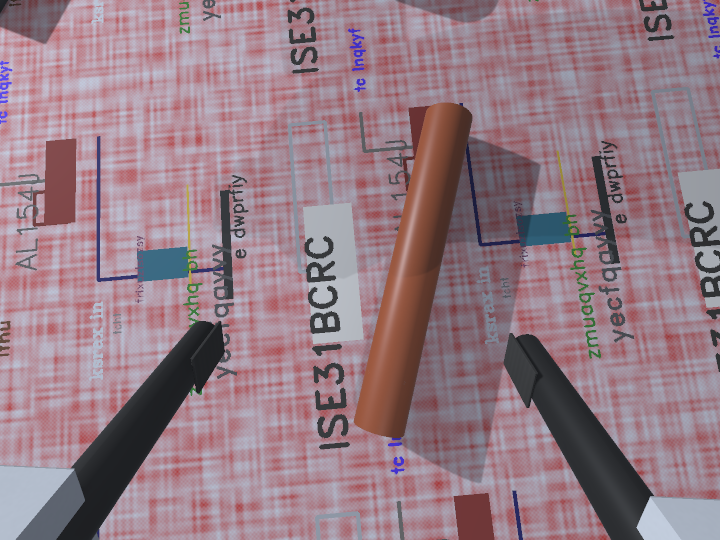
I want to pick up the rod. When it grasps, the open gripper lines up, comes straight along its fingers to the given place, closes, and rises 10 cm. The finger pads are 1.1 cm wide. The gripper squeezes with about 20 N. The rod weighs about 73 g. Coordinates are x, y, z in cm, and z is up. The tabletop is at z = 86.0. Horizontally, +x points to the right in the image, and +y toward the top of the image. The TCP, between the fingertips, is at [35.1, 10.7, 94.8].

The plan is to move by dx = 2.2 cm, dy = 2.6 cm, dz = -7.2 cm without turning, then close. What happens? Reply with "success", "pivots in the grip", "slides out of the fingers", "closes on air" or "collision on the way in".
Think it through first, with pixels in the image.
Open fingertips: [323, 279] and [494, 286]
Their height above the table: 1.5 cm
Way in: clear.
The fingers overlap it by 1.4 cm from their tips.
Width at the pads: 2.5 cm
Once gripped, the pads press on it about 15° from head-on.
Weight: about 73 g
Center of mass: [415, 263]
The pads can hold that.
Answer: success
